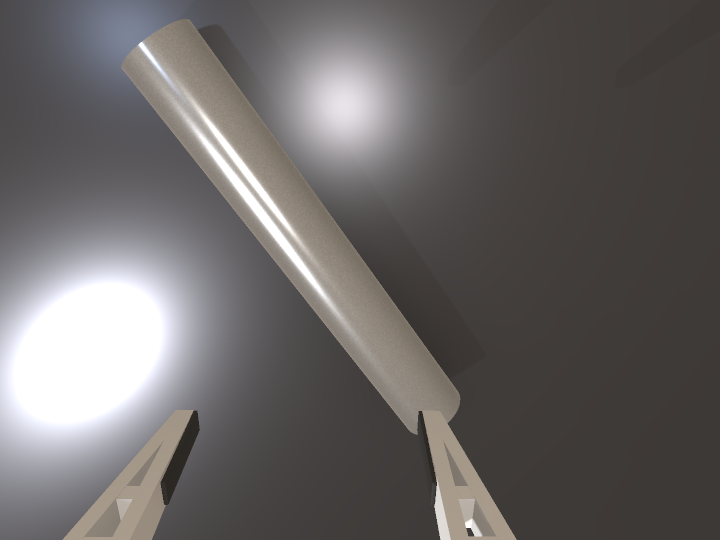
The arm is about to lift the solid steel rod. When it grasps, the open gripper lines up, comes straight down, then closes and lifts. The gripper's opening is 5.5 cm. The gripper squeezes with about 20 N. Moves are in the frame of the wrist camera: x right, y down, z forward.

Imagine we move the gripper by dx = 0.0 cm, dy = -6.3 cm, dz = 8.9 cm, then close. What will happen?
A finger hits the solid steel rod on the way in.

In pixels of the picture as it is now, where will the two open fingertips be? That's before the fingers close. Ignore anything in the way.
(265, 211) and (394, 212)
